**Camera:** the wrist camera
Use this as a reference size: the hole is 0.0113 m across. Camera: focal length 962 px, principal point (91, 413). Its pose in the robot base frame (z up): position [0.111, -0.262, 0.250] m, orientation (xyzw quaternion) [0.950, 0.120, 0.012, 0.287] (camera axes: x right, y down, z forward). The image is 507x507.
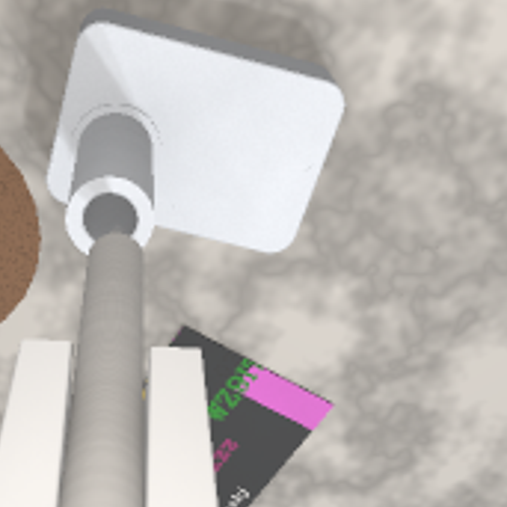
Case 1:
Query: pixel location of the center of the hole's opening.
(109, 219)

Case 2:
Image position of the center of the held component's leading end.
(117, 226)

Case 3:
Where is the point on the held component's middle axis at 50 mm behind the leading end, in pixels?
(110, 347)

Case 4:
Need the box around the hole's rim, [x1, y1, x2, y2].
[82, 193, 137, 245]

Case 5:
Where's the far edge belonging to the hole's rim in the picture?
(108, 245)

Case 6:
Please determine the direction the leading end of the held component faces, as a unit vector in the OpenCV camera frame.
[0.05, -0.55, 0.83]

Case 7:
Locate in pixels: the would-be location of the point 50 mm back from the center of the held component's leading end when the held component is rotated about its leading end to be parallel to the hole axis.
(110, 347)

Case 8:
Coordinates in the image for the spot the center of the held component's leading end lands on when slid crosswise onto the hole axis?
(109, 224)

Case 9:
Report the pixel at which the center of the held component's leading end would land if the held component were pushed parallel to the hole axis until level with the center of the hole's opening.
(118, 222)

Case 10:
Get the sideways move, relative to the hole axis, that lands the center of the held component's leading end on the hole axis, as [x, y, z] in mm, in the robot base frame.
[-1.8, 0.2, 0.0]

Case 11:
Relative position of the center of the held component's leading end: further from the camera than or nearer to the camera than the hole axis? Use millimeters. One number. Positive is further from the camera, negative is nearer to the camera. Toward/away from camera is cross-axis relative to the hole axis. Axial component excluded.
+0.5

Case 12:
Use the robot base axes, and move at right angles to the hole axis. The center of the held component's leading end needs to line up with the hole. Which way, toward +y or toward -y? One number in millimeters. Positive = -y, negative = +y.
-0.2

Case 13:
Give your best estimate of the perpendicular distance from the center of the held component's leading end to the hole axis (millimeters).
1.8 mm
